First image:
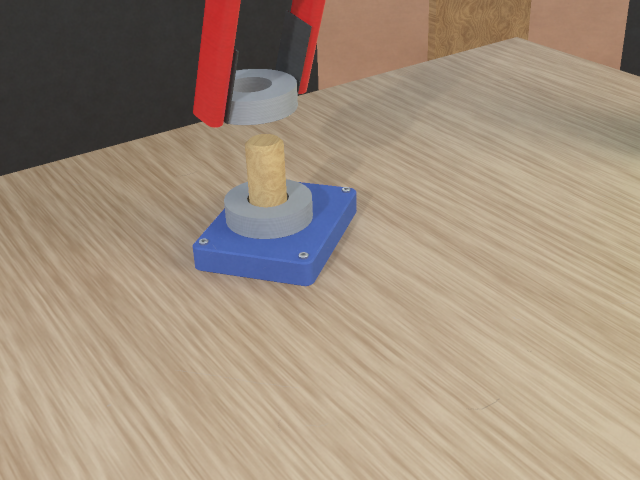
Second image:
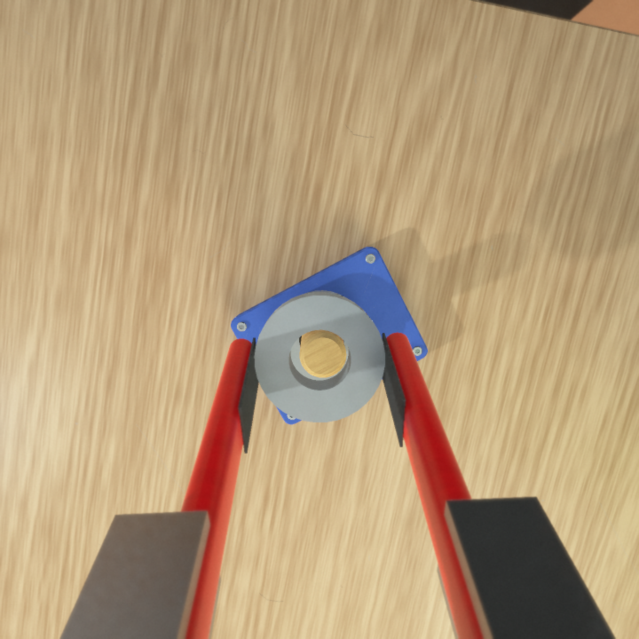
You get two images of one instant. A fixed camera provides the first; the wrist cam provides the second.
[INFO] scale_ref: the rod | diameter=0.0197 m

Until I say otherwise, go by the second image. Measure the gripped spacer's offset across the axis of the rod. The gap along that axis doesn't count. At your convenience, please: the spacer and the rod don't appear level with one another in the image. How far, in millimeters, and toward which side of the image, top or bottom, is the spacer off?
Toward the top, 5.6 mm
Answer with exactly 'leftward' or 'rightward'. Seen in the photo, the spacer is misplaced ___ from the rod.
leftward
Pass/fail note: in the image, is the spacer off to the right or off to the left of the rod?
Off to the left
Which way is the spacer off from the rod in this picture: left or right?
left
